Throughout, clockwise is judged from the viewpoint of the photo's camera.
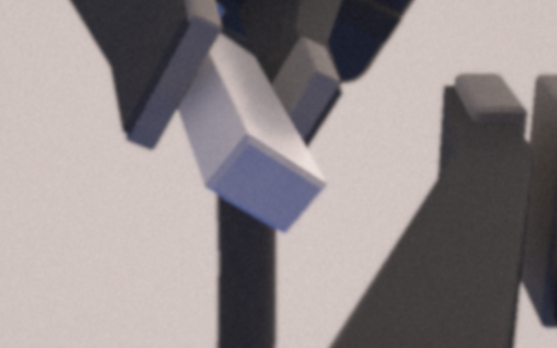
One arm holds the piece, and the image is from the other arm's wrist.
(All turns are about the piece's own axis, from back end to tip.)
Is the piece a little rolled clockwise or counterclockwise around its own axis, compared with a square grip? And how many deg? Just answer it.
clockwise, 10°
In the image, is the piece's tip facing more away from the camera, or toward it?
toward
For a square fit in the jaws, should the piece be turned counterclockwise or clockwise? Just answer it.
counterclockwise
